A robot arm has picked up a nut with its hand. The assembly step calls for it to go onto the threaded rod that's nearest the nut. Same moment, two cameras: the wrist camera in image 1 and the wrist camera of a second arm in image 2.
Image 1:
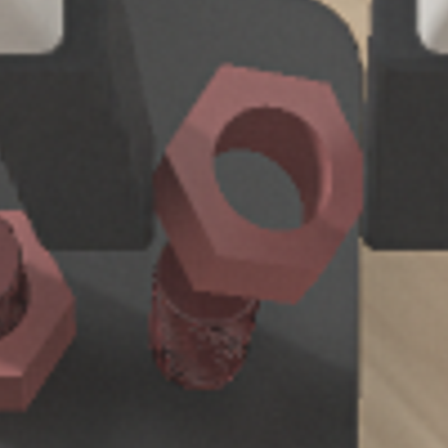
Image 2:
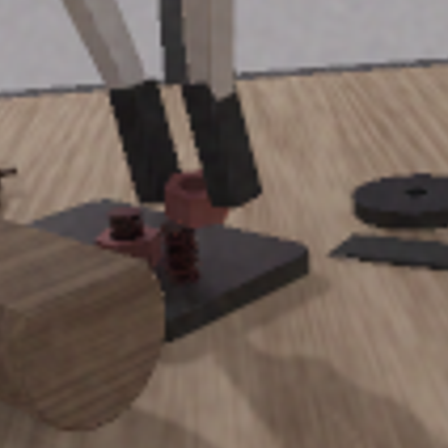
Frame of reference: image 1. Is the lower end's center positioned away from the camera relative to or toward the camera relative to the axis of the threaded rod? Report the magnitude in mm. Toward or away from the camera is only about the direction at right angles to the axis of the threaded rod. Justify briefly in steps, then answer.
Image 1: lower end at (247, 208), threaded rod at (209, 272)
Image 2: lower end at (199, 212), threaded rod at (177, 224)
Let g be the gap along the axis, d the offset away from image 1's camera, and s the offset to the right in image 1
s ≈ 2.4 mm
In image 1 it looks 5.9 mm out along the axis: 0.44 g + 0.9 d - 0.02 s = 5.9
In image 2 it looks 2.5 mm out along the axis: 0.95 g + 0.18 d - 0.26 s = 2.5
Solving: g = 2.2 mm, d = 5.5 mm
=> Away, 5.5 mm

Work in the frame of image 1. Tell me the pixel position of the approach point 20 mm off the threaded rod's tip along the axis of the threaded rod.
(226, 152)

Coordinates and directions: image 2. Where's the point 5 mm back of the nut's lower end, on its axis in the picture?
(198, 195)

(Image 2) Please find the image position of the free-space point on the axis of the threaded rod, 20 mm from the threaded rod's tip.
(170, 150)

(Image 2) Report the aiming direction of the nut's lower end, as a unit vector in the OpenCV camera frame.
[-0.05, 0.92, 0.39]

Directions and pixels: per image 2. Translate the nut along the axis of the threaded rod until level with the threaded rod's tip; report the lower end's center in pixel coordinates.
(199, 220)

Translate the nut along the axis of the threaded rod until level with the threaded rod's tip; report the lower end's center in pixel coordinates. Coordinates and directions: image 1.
(245, 221)
